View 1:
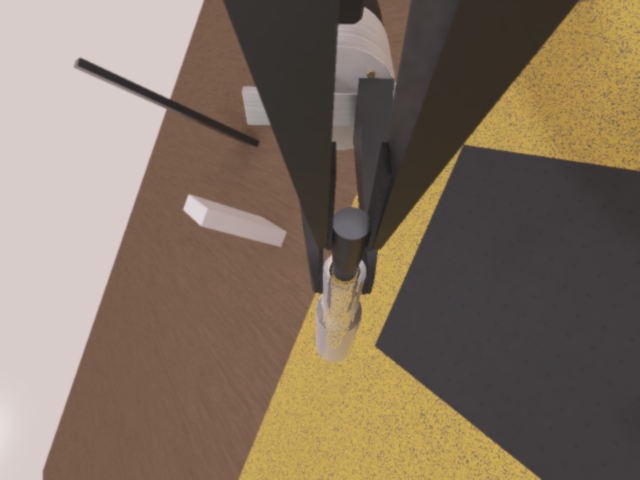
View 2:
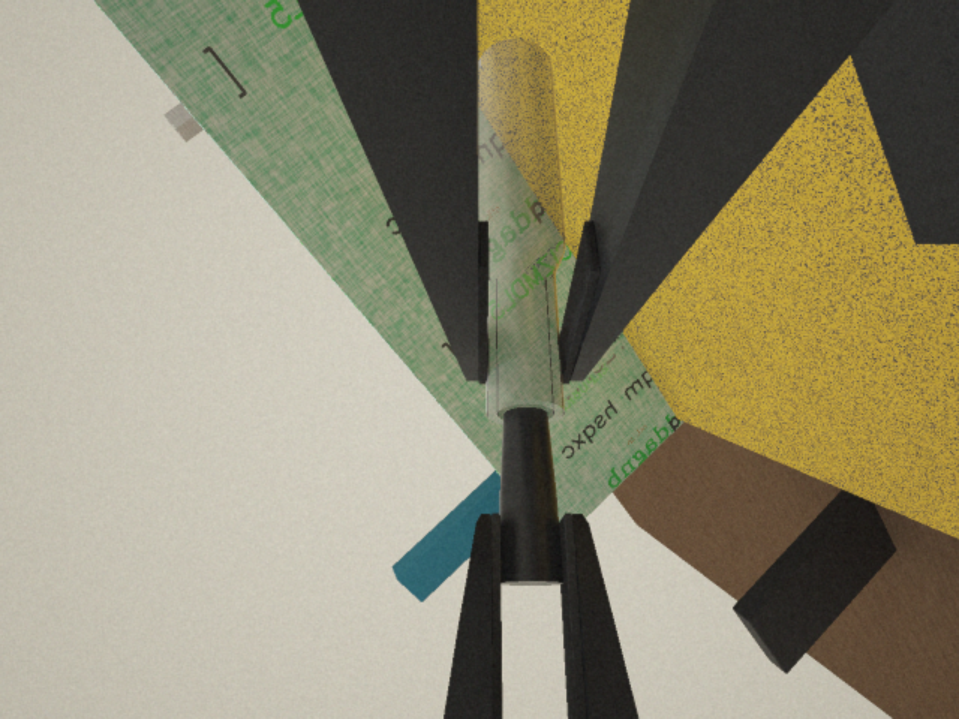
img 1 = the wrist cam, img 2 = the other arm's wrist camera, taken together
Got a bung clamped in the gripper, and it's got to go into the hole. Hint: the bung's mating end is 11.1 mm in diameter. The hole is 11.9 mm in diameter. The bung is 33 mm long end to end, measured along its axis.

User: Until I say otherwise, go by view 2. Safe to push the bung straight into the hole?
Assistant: Yes. It's lined up and straight, so guide it straight in.
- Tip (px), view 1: [344, 270]
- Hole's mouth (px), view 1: [344, 270]
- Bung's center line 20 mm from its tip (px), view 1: [348, 243]
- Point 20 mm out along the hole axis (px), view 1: [348, 244]
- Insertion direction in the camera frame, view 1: [-0.01, 0.51, 0.86]
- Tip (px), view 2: [525, 414]
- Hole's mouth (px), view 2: [525, 414]
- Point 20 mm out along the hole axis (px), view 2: [528, 511]
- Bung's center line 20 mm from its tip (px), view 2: [528, 512]
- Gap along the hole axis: 0.1 mm
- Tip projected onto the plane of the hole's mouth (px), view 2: [525, 414]
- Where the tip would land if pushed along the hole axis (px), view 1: [344, 270]
